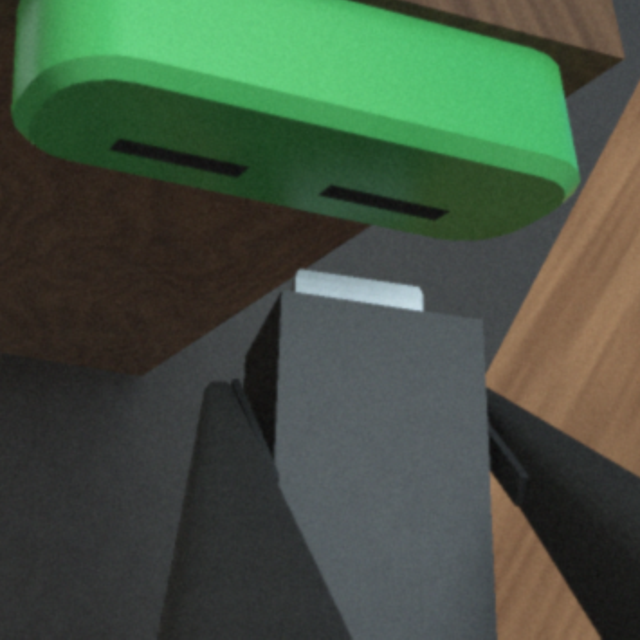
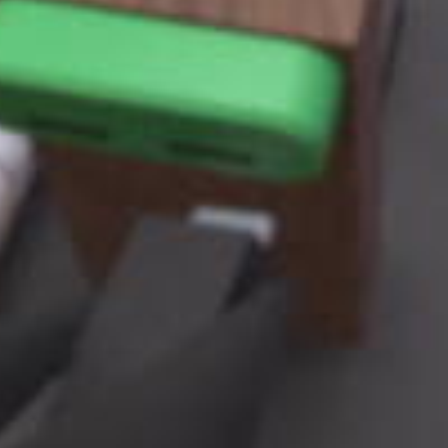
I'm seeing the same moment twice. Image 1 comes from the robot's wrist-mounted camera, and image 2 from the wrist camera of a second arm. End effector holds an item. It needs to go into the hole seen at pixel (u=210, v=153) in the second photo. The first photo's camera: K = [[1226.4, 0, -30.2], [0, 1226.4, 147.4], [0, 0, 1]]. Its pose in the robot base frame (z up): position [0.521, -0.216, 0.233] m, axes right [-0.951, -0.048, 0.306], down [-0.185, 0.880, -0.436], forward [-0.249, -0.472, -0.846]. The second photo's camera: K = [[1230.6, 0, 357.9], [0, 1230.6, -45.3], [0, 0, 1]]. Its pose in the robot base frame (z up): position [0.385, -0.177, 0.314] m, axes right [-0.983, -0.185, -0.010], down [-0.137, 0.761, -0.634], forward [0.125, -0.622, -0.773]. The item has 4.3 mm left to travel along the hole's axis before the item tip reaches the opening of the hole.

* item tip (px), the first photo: (356, 281)
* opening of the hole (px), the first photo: (384, 203)
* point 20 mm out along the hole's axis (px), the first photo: (401, 361)
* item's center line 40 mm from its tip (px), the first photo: (353, 600)
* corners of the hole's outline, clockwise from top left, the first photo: (316, 195), (331, 184), (450, 211), (435, 220)
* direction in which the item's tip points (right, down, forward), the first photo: [0.16, -0.85, 0.49]
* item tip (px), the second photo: (235, 215)
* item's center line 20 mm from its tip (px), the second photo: (194, 313)
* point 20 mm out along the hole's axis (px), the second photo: (178, 254)
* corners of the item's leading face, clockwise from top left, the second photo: (198, 207), (269, 216), (273, 223), (203, 214)
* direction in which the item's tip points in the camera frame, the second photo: [0.30, -0.74, 0.60]
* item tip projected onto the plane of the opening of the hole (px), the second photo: (241, 195)
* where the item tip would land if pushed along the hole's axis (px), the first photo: (353, 251)
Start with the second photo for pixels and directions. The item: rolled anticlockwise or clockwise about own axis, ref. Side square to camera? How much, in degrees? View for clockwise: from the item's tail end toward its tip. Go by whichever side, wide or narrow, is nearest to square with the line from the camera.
anticlockwise, 33°
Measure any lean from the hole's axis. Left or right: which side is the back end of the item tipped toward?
Left
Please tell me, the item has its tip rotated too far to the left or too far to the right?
Too far to the right.
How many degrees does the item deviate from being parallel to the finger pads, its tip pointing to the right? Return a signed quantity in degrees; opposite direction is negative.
9
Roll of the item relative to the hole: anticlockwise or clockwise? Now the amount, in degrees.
anticlockwise, 18°
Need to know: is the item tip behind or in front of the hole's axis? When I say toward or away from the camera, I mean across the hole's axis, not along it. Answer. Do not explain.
behind
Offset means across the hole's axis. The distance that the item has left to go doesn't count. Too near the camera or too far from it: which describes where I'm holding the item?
Too far from it.
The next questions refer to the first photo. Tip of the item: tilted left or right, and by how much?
Right by 5°
